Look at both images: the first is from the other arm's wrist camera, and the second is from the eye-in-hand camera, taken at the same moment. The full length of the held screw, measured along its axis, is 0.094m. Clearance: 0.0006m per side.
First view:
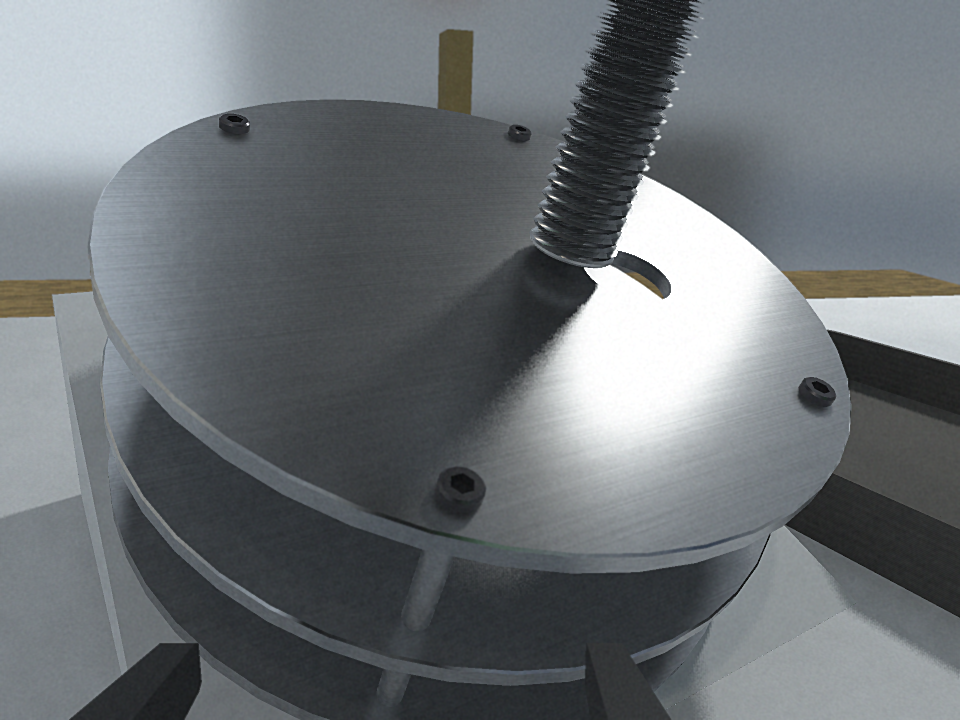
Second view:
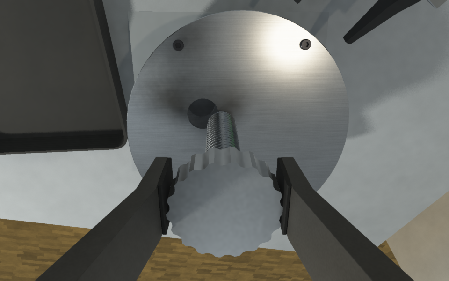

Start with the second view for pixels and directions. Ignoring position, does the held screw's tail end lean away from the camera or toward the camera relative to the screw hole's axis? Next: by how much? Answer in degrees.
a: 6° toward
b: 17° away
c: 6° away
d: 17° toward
c

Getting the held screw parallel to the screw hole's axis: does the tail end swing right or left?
Right

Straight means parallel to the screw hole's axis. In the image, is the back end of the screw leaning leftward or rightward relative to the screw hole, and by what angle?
Leftward, 6°

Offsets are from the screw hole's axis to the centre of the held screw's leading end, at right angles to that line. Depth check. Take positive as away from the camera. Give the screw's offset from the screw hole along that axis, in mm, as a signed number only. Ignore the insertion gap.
+9.6

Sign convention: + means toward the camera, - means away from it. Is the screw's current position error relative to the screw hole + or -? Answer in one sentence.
The error is -.

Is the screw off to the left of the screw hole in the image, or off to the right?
It's off to the right.
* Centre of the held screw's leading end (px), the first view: [570, 249]
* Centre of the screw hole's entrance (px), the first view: [627, 274]
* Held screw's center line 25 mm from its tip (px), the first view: [608, 138]
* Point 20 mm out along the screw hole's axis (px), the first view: [661, 194]
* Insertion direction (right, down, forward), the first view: [-0.25, 0.77, 0.59]
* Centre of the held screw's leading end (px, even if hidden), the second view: [221, 124]
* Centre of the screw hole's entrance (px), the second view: [202, 113]
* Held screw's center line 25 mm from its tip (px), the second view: [222, 140]
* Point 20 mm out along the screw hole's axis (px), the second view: [204, 121]
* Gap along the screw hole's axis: 2.9 mm
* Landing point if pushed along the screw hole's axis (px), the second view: [221, 123]
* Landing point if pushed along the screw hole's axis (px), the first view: [566, 260]
